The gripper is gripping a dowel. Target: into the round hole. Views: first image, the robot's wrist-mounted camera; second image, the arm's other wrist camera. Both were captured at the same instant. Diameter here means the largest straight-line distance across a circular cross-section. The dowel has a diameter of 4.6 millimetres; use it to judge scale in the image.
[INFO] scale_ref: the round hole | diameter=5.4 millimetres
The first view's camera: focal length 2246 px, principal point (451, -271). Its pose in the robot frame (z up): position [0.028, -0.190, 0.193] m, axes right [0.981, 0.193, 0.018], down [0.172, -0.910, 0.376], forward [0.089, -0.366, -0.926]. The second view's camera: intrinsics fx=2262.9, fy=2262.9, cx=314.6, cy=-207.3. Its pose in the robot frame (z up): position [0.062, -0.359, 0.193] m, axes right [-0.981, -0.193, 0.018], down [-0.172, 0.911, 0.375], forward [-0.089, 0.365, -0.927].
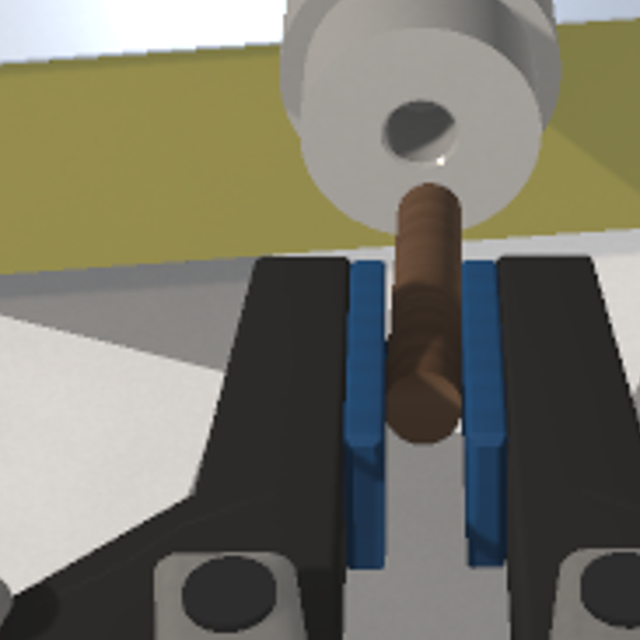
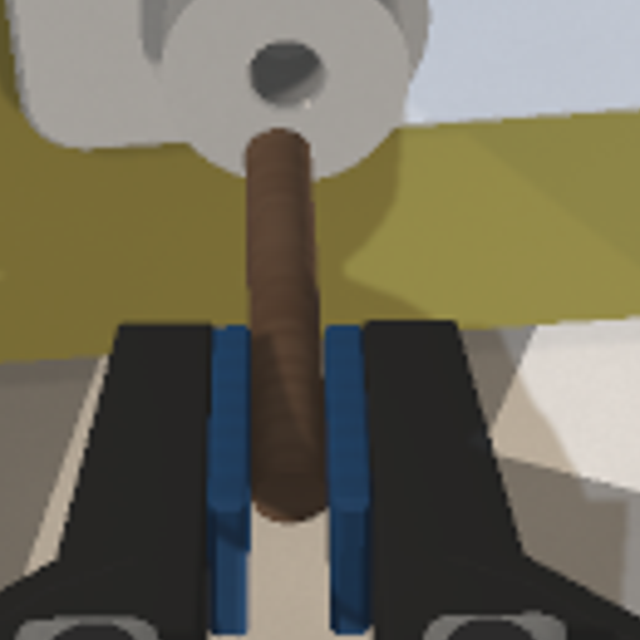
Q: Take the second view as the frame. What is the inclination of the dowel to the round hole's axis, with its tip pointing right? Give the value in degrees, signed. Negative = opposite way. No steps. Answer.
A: -1.2

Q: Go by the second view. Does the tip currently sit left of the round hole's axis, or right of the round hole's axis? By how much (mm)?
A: Left, 0.6 mm

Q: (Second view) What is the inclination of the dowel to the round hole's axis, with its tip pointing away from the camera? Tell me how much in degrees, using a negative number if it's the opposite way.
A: -11.9

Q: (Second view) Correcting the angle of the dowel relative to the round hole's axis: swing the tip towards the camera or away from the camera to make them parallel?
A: Away
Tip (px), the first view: (429, 213)
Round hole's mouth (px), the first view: (420, 134)
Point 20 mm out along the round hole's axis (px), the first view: (422, 297)
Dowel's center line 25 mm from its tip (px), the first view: (424, 377)
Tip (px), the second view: (277, 153)
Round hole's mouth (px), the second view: (285, 75)
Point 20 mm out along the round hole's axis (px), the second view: (287, 227)
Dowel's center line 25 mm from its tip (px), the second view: (288, 443)
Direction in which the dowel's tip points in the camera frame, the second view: [-0.04, -0.56, 0.83]
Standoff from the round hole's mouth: 10.6 mm
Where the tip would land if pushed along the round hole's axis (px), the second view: (277, 77)
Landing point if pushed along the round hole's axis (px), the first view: (428, 132)
